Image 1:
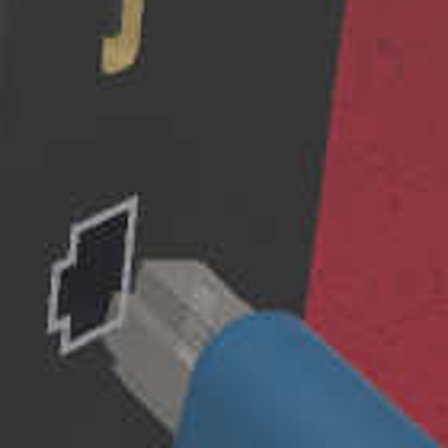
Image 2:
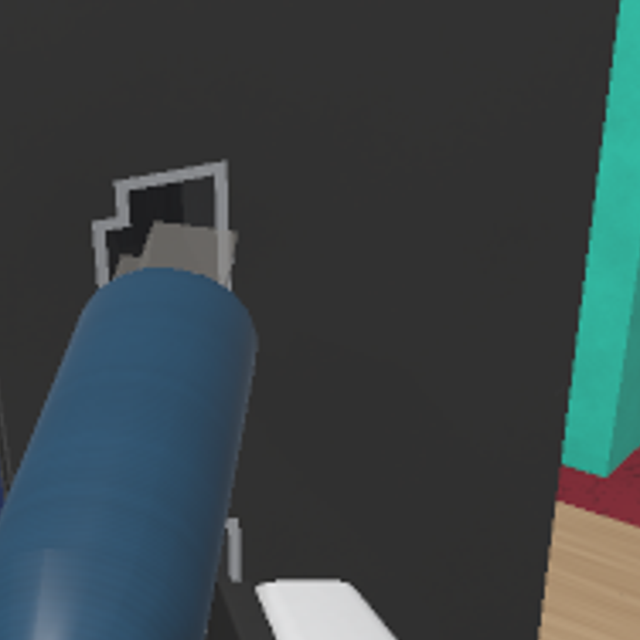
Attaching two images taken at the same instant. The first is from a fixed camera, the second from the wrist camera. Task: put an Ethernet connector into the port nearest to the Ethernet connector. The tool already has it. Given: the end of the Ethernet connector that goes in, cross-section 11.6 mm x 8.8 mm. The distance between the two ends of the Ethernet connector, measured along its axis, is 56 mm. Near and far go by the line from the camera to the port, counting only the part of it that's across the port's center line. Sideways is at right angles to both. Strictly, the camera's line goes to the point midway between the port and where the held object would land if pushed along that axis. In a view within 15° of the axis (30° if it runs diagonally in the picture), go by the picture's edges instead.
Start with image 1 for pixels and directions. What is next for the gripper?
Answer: Tilt the Ethernet connector's tail end 10 degrees toward the top of the picture and 16 degrees further from the camera, pivoting on its tip. Roll it 11 degrees anticlockwise, as seen from its tail end. Shift the Ethernet connector 0.5 mm toward the top of the picture and 0.5 mm further from the camera. Then guide it straight in.
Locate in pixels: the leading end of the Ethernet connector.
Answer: [155, 314]
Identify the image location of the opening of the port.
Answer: [98, 275]
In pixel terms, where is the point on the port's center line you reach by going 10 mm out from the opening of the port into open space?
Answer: [177, 321]
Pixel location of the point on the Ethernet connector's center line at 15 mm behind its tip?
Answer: [239, 398]
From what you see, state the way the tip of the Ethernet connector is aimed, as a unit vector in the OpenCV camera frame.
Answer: [-0.40, -0.30, 0.87]
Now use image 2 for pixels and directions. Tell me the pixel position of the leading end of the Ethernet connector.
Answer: [185, 289]
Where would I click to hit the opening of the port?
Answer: [174, 248]
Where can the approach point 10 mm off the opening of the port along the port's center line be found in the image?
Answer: [199, 298]
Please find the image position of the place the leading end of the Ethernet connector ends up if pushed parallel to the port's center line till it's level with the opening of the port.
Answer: [166, 250]
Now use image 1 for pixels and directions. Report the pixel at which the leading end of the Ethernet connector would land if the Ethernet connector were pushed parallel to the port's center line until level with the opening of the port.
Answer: [93, 278]
